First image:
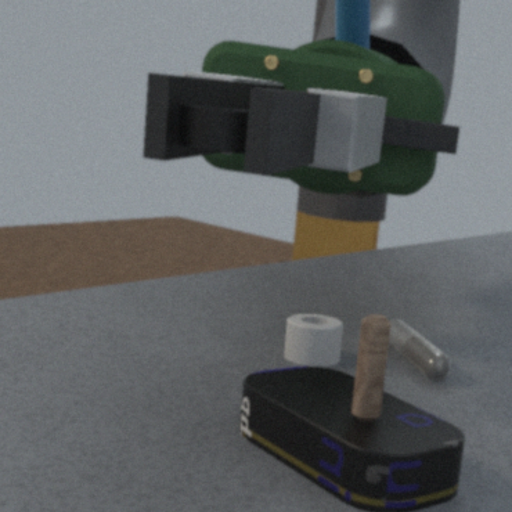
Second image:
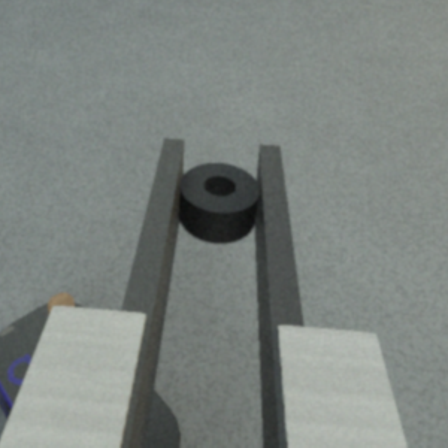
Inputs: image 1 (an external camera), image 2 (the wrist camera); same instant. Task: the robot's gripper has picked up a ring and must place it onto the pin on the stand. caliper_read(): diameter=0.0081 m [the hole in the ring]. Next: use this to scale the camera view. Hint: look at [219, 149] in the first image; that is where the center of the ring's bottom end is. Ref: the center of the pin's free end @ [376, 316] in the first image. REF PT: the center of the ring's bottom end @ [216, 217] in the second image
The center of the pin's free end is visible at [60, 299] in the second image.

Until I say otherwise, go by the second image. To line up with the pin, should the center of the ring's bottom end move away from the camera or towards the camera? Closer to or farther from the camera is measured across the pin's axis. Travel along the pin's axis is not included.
away

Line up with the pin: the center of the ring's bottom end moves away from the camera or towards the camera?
away

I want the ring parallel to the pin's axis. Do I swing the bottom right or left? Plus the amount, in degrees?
right, 1.2 deg

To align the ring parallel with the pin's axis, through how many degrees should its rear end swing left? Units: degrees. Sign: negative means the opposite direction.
1.2

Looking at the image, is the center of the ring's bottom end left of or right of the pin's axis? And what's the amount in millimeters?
right, 43 mm

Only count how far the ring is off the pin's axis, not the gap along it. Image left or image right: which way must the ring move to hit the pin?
Image left
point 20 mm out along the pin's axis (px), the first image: [385, 239]
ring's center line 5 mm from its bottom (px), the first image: [220, 128]
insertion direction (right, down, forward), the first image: [-0.13, 0.96, 0.24]
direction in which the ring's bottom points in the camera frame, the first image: [-0.10, 0.97, 0.24]
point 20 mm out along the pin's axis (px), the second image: [54, 249]
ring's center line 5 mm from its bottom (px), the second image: [218, 201]
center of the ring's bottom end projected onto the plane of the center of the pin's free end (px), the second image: [209, 315]
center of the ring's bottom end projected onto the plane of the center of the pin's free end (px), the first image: [209, 291]

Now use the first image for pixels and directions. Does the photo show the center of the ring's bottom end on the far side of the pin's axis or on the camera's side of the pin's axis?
far side

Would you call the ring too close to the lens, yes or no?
No
